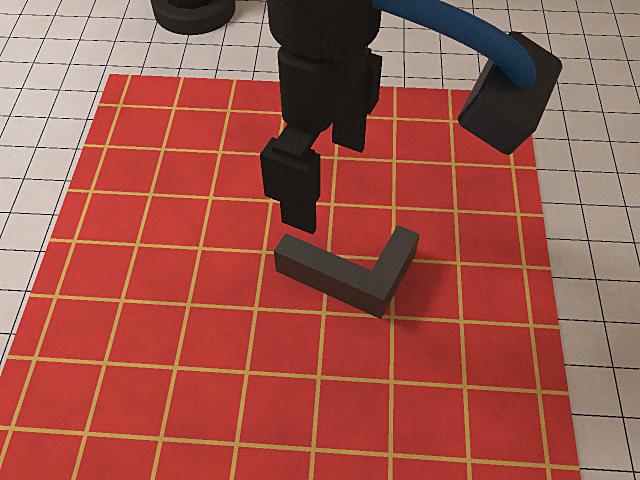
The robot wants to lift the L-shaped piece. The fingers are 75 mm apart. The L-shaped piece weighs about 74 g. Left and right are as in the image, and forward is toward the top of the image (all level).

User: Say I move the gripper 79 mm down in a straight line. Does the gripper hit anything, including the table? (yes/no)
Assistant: no
